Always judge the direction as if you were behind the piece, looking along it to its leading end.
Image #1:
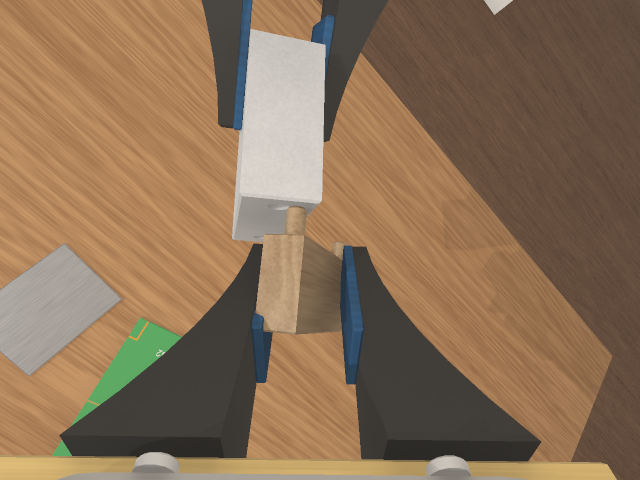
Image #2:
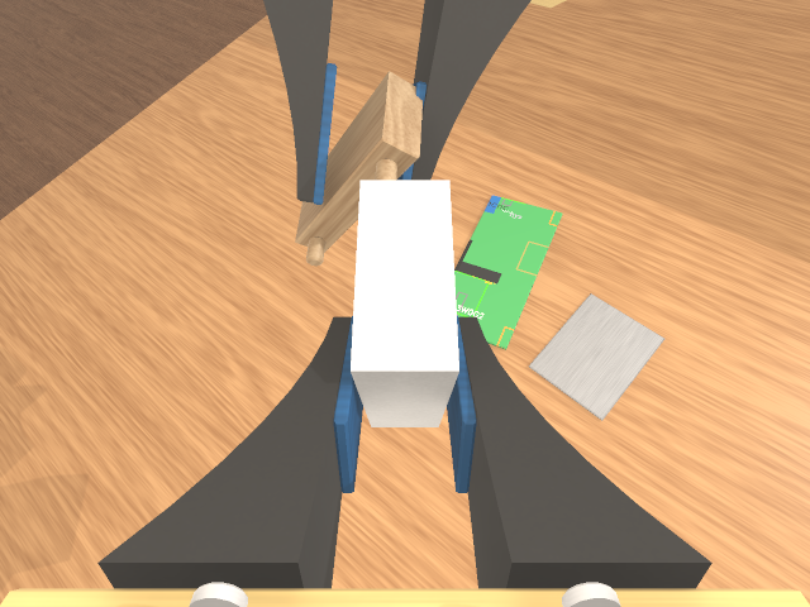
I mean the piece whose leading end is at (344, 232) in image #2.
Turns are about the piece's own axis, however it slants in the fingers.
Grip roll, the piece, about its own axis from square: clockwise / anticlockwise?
Anticlockwise
